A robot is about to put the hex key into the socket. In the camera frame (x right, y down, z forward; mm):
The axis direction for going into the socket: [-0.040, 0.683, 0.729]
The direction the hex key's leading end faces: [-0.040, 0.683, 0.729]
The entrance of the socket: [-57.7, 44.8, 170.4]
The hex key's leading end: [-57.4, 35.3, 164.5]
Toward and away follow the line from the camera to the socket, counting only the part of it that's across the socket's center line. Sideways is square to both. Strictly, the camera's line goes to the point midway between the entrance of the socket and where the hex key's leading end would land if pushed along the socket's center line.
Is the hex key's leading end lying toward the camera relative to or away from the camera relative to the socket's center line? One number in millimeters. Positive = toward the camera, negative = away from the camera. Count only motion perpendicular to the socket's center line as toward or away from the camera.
-2.6

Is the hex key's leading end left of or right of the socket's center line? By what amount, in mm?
right, 1.4 mm

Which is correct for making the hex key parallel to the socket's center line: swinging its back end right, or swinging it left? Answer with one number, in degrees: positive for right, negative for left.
0
